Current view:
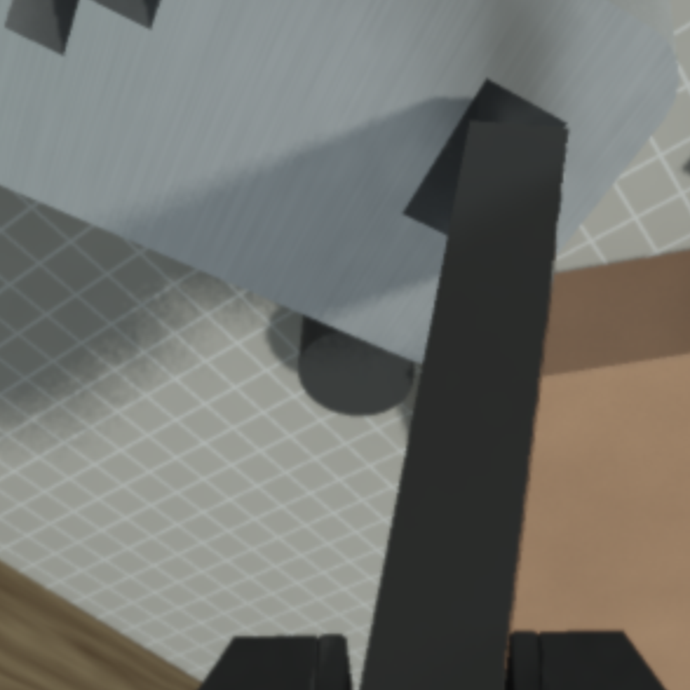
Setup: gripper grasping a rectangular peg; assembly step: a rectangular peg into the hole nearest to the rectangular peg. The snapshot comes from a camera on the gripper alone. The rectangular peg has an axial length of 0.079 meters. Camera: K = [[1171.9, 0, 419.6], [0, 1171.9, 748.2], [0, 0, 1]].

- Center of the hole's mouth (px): (481,170)
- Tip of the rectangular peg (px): (514,208)
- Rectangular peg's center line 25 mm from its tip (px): (490,365)
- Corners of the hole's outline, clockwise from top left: (486,77), (567,123), (477,250), (401,213)
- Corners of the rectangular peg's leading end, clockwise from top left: (470,120), (569,127), (552,286), (465,279)
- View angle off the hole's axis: 37°
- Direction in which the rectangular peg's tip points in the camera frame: [0.13, -0.85, 0.51]
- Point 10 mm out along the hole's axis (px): (481,230)
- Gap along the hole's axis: 9 mm
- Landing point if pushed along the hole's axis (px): (513,156)
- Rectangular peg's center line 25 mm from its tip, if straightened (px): (516,380)

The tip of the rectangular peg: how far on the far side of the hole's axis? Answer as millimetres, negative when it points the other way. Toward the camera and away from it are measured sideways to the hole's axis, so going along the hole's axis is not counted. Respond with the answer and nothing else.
-2

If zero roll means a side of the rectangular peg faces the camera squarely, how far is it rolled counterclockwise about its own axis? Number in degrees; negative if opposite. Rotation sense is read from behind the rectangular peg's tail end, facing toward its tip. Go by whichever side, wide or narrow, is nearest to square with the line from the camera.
+5

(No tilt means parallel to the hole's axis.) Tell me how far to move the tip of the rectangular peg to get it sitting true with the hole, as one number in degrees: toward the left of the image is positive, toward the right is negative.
6°

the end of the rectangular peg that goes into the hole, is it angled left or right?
right

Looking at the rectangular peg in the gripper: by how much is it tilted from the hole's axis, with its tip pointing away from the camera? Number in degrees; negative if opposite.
+4

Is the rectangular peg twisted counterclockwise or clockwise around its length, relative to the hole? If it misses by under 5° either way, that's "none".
Counterclockwise
